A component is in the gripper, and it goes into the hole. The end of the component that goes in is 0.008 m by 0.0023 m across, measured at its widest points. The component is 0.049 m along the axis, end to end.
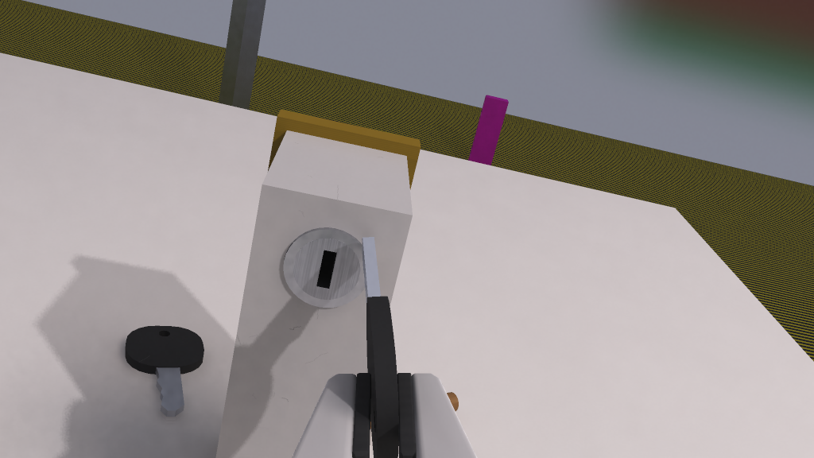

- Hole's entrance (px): (326,269)
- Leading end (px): (367,243)
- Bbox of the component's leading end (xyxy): [361, 238, 373, 248]
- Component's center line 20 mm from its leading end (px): (374,312)
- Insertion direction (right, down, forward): [-0.03, -0.37, 0.93]
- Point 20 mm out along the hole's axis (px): (319,315)
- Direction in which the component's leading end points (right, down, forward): [-0.10, -0.61, 0.78]
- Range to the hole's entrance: 16.0 cm
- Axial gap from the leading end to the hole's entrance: 1.6 mm
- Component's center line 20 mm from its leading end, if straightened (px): (365,287)
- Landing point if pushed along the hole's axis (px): (367,240)

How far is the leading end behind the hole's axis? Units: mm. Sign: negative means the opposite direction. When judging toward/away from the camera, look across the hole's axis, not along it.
-7.5

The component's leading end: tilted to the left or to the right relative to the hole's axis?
Left

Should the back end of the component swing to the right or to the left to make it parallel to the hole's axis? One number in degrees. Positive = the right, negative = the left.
-6

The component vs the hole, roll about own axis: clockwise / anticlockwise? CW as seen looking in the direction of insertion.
Anticlockwise

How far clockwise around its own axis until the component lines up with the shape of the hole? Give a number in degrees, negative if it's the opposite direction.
12

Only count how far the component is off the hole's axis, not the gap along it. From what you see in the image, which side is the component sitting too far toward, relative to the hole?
The right

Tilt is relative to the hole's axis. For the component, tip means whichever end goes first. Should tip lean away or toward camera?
away
